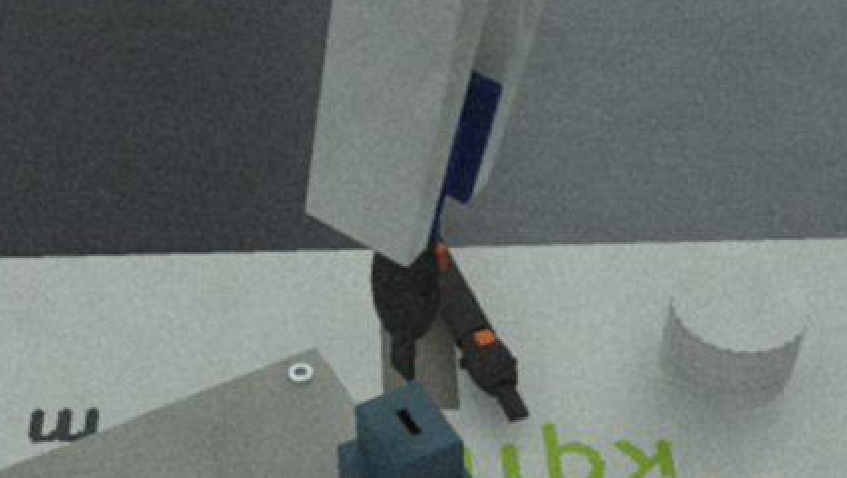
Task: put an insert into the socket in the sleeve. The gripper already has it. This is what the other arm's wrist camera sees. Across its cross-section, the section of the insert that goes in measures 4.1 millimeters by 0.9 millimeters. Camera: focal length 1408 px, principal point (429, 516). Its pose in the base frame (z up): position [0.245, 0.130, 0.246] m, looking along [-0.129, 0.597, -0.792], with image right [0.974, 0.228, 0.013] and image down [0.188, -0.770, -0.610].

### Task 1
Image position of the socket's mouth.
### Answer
(409, 421)

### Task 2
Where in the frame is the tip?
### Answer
(402, 372)

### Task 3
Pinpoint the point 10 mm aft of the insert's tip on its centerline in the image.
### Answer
(404, 314)

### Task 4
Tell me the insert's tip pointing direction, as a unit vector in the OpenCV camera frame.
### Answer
[-0.04, 0.62, 0.78]

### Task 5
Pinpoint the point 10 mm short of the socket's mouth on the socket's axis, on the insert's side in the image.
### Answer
(409, 367)

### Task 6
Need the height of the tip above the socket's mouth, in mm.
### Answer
5

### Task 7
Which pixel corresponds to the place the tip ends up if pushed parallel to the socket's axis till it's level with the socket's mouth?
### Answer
(402, 401)

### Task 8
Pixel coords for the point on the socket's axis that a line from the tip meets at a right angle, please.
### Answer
(409, 393)

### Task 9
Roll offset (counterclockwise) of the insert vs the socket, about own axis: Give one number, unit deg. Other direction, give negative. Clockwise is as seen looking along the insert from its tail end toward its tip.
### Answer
6

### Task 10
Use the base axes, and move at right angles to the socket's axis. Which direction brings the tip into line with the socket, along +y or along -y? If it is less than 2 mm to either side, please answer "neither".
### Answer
-y

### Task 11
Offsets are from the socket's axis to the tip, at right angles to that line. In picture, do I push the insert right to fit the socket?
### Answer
Yes

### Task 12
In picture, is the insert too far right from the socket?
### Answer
No

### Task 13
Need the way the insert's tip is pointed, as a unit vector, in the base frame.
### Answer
[-0.02, -0.02, -1.00]

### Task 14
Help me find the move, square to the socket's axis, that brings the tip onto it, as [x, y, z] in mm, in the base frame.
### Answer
[1.7, -3.3, 0.0]

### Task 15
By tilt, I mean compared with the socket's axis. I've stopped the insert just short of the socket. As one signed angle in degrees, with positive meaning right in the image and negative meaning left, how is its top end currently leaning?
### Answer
2°

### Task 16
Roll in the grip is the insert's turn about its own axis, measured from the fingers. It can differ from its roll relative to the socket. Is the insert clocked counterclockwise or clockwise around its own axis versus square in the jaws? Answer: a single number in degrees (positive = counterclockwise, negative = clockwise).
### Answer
-25

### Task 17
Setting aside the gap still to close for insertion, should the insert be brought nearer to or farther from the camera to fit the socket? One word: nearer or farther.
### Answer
nearer

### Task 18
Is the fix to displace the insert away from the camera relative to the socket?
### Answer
No
